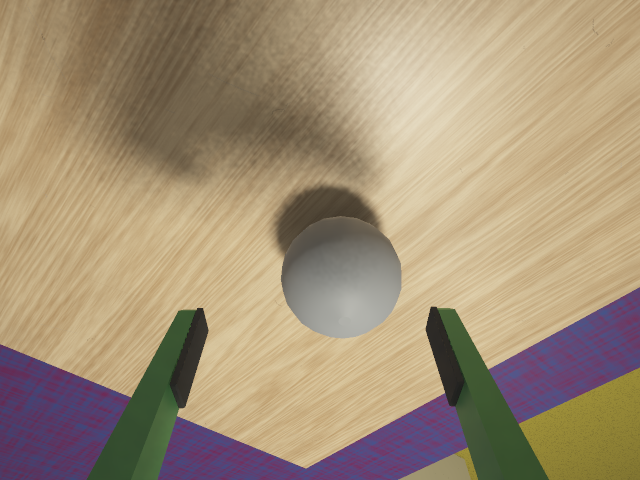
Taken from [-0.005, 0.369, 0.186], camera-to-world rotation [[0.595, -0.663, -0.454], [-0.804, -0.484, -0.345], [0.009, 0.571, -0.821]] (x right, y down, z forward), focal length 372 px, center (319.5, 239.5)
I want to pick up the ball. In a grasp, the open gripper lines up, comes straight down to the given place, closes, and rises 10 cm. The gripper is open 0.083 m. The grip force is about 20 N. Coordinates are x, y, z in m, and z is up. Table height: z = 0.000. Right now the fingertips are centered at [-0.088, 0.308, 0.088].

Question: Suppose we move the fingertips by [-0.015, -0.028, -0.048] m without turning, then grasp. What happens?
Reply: It's held firmly, and lifts cleanly.

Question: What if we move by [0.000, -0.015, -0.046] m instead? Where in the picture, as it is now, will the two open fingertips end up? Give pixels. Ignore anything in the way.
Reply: [257, 261] and [426, 260]

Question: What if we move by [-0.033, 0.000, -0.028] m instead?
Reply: [188, 314] and [362, 313]
